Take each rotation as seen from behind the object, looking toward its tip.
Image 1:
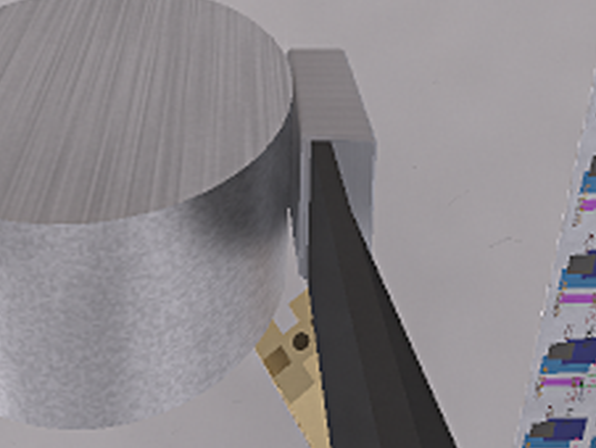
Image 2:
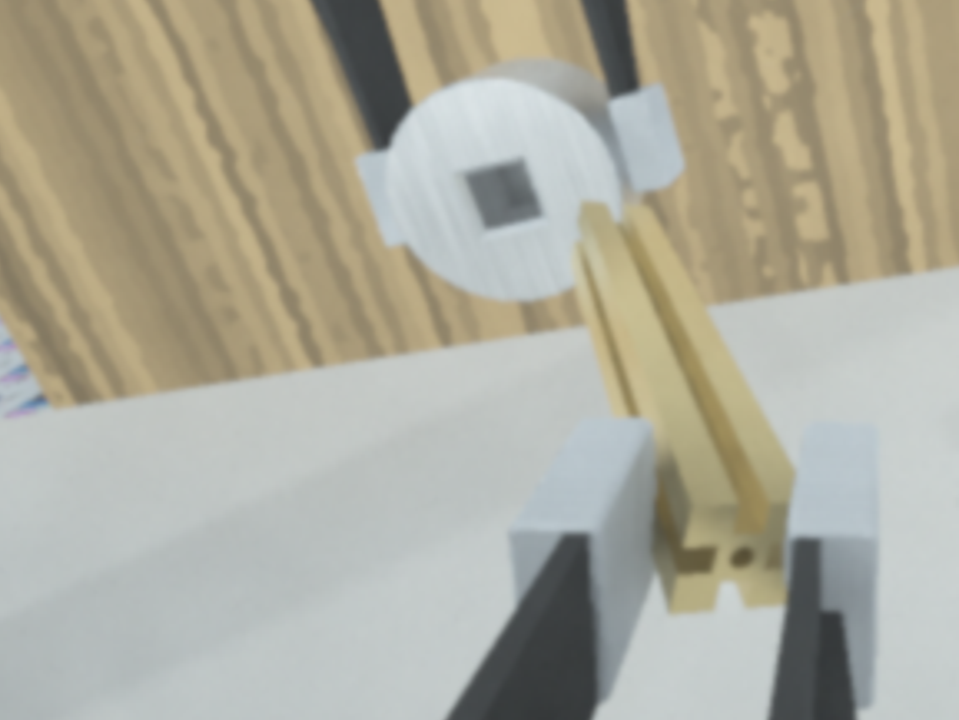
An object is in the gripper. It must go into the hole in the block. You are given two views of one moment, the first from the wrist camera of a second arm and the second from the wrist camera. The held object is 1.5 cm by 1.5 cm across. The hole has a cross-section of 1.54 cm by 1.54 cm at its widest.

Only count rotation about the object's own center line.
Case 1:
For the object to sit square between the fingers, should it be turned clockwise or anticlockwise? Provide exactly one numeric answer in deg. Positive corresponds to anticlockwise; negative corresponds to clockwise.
14
